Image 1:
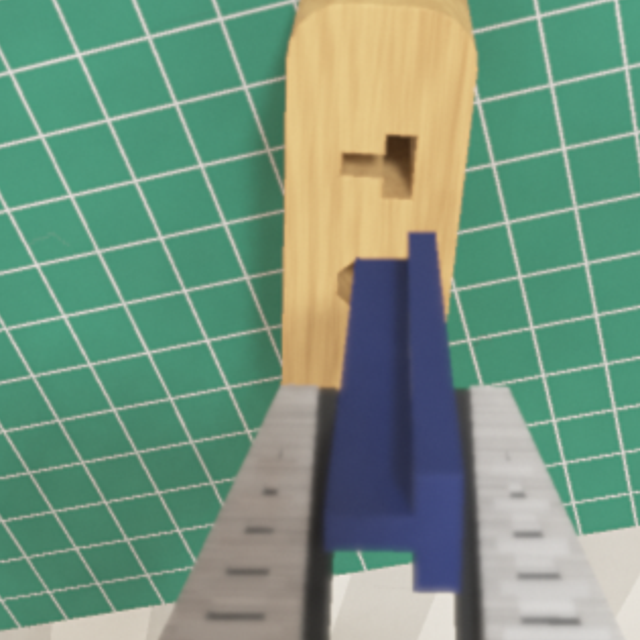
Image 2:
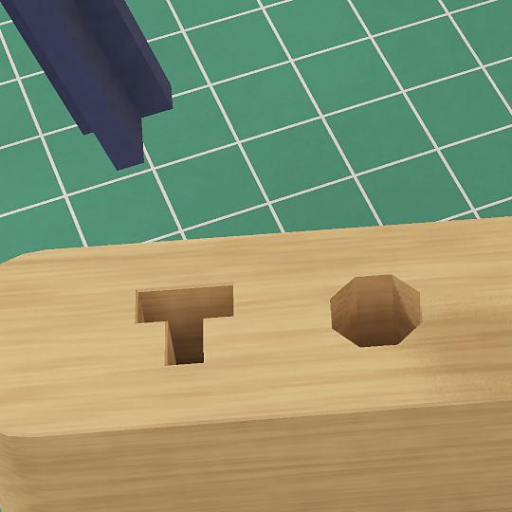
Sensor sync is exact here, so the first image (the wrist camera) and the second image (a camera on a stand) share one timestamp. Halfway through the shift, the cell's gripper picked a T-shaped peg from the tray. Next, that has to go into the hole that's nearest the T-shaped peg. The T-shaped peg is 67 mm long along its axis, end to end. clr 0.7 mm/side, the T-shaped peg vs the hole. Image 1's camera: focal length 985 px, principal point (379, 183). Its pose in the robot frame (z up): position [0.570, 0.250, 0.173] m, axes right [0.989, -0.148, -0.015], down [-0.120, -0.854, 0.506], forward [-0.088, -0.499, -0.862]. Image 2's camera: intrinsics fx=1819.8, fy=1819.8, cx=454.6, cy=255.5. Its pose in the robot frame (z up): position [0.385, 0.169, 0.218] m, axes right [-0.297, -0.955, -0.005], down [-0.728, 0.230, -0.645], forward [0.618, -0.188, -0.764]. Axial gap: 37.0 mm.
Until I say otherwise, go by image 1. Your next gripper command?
Tilt the T-shaped peg's tail end 14.1° away from the viewer, pivoting on its tip. Twist it 3.6° clockwise, as seen from its tail end. Move the T-shaped peg 3.4 mm to the left and 2.8 mm away from the viewer. Then push it straight in.
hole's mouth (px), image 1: (377, 167)
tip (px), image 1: (395, 268)
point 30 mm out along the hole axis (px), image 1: (374, 257)
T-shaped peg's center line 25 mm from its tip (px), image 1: (394, 336)
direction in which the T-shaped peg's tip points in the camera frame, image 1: [0.02, -0.28, 0.96]
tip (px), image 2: (129, 133)
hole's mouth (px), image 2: (185, 324)
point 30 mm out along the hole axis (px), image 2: (158, 185)
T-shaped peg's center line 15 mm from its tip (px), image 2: (83, 55)
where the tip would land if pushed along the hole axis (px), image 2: (165, 308)
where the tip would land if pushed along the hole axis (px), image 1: (395, 154)
